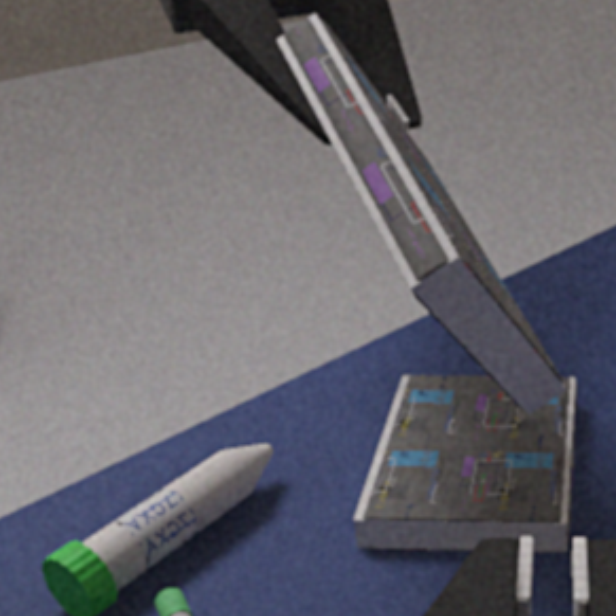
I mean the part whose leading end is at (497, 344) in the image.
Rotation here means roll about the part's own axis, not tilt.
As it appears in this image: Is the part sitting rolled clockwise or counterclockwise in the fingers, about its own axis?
counterclockwise
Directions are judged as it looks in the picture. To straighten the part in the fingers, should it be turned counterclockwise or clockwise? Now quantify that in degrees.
clockwise, 30 deg
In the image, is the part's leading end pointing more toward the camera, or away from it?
toward
